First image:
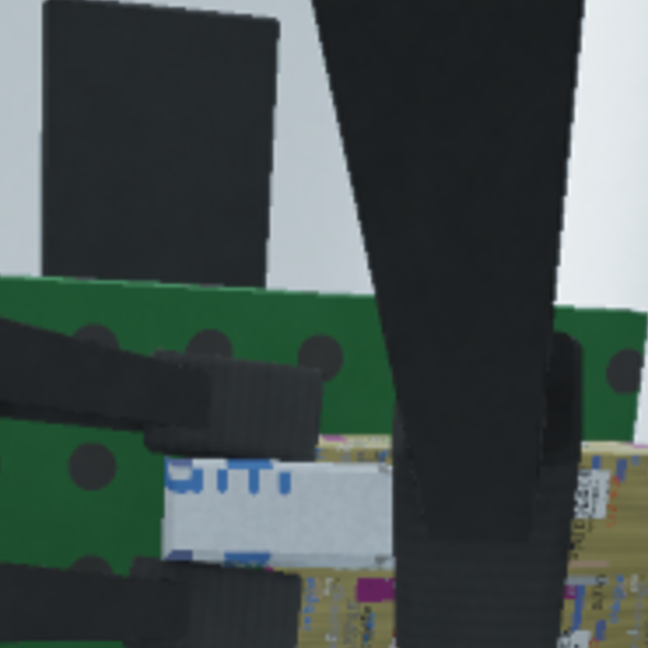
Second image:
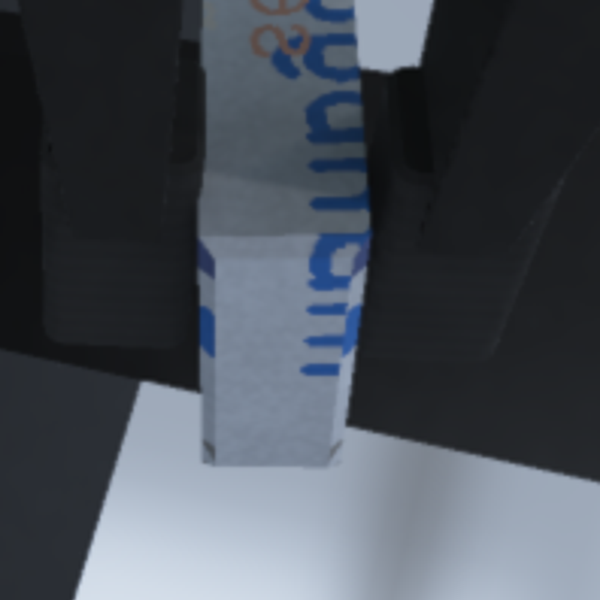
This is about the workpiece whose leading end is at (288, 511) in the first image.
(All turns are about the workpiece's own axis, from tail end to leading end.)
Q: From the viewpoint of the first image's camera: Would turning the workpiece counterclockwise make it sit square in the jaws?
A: no
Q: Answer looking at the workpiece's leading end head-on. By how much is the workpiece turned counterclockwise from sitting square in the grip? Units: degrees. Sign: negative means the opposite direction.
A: 4.8
